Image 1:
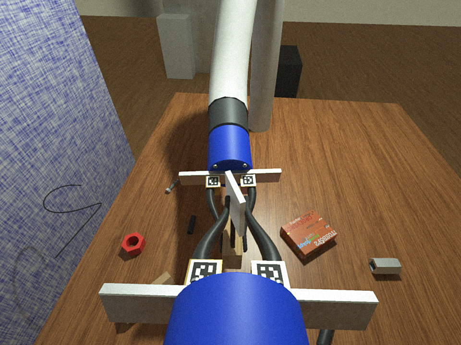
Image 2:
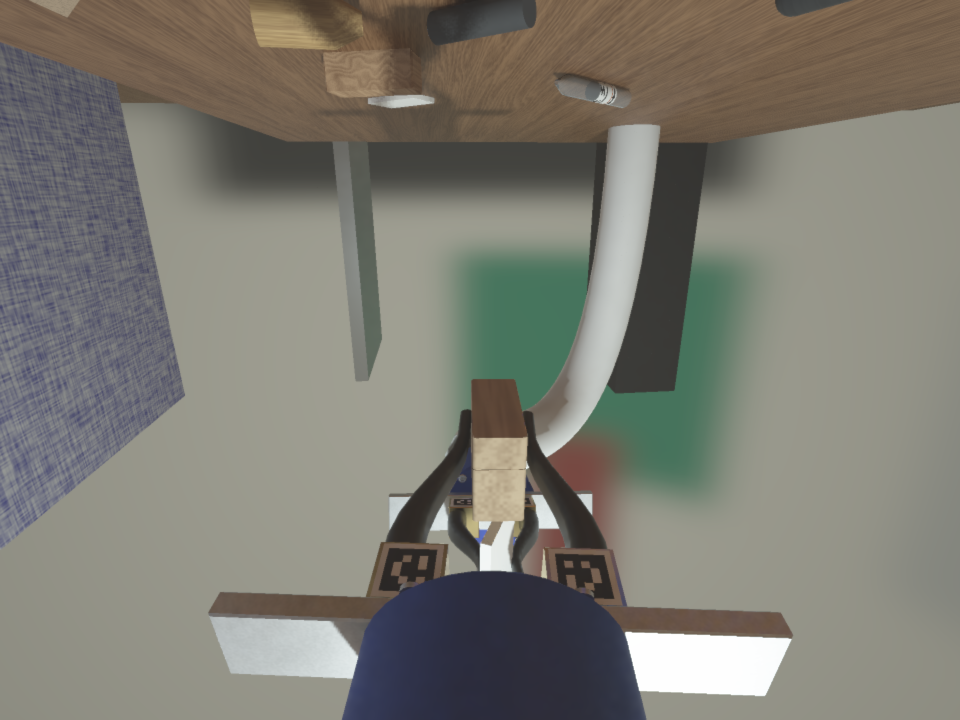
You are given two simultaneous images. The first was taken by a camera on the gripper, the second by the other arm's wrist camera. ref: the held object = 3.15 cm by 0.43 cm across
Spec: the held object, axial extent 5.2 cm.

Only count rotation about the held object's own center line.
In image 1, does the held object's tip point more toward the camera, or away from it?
away

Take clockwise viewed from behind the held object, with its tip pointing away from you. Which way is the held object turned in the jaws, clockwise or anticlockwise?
anticlockwise
